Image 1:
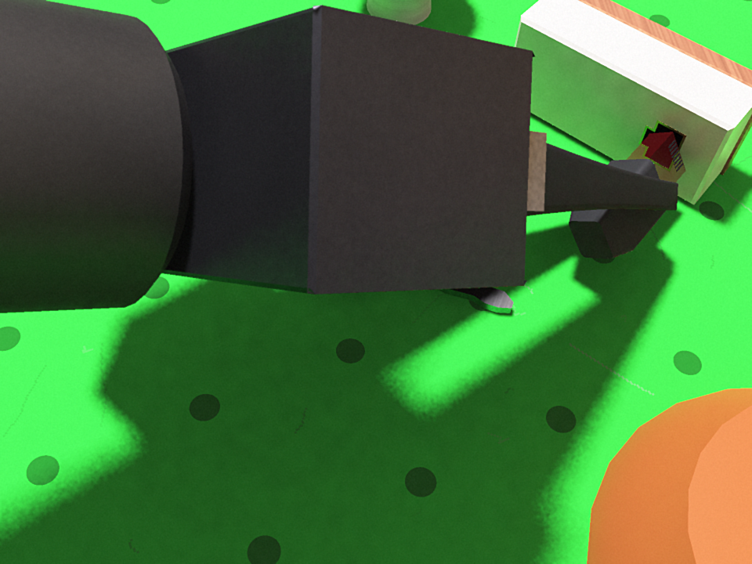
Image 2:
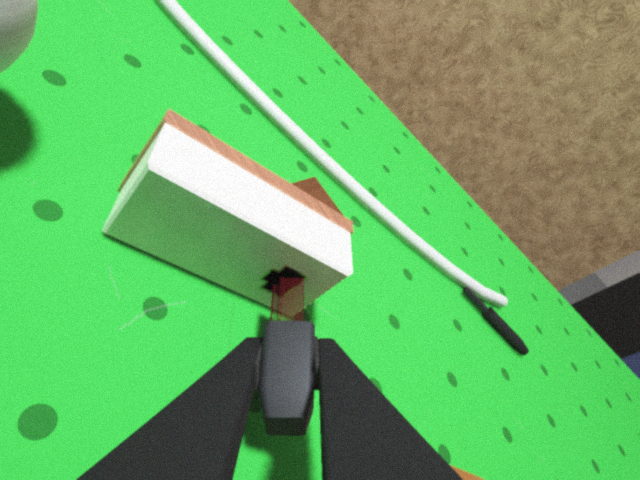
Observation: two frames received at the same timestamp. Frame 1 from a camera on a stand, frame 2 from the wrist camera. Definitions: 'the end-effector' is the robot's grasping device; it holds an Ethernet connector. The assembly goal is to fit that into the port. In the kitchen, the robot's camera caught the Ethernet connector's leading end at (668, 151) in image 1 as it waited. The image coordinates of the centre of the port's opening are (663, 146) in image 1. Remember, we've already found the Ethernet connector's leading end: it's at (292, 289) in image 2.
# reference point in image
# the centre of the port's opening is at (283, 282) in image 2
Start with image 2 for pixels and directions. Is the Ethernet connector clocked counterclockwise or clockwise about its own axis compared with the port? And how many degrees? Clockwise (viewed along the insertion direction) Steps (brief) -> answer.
Across its tip, its midline runs from (277, 289) to (307, 290)
Matched to the port, that would run from (280, 283) to (304, 295)
So it's rolled about 38° counterclockwise
So: 38° counterclockwise
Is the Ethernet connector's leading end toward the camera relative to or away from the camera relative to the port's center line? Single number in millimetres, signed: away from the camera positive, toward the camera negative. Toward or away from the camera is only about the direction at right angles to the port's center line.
0.0
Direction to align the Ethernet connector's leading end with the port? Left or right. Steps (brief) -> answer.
Tip at (292, 289), port at (283, 282)
Gap along the axis ≈ 2.6 mm
Pushed straight in, it lands at (292, 282)
Its miss has a component of 9.2 px right
Scale that way ≈ 3.41 px/mm
Offset = 9.2 / 3.41 = 2.7 mm
So: left
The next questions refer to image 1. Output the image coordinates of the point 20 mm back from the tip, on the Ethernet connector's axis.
(629, 195)
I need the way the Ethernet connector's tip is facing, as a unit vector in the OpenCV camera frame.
[0.63, -0.61, 0.47]
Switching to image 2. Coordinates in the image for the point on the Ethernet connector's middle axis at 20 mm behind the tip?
(289, 352)
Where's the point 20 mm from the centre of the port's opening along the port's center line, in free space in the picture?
(279, 342)
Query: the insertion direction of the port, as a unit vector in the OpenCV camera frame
[0.00, -0.72, 0.70]
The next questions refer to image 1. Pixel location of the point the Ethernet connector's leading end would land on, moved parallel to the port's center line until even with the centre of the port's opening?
(673, 146)
